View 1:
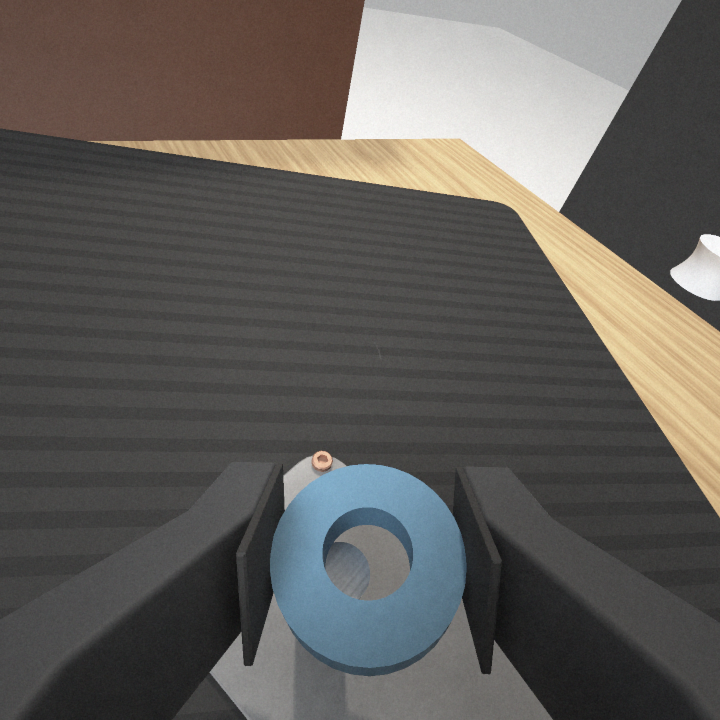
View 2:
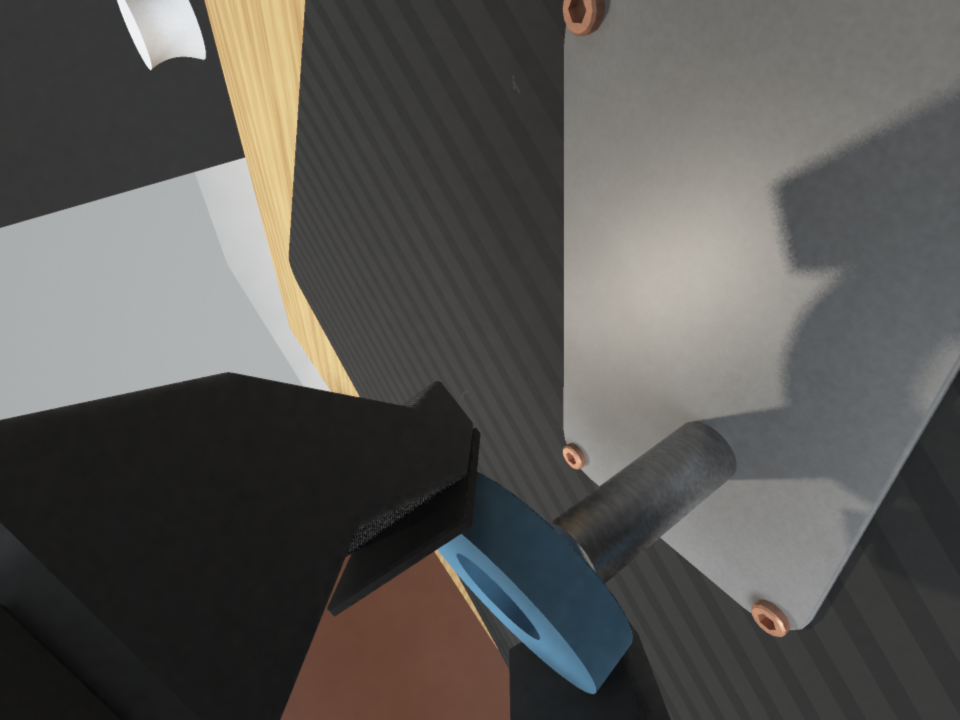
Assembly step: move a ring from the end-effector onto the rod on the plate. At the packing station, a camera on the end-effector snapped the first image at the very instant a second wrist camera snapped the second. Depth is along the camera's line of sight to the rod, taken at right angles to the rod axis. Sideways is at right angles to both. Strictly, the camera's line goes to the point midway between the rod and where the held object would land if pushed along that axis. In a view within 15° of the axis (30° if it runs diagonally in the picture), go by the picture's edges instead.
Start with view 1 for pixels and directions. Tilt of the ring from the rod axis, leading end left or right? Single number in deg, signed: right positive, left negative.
11
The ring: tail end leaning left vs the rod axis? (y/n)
yes
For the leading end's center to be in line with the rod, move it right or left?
left
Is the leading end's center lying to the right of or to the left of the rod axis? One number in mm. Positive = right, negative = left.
4
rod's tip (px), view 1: [341, 571]
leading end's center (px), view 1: [367, 566]
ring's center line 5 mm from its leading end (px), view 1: [367, 557]
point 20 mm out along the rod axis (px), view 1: [361, 534]
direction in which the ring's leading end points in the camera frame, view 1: [0.01, 0.68, 0.73]
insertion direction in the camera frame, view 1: [-0.20, 0.67, 0.72]
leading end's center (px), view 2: [533, 553]
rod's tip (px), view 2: [570, 557]
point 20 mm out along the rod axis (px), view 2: [469, 636]
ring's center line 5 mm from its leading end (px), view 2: [512, 578]
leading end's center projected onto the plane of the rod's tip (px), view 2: [559, 533]
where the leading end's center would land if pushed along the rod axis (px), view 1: [361, 575]
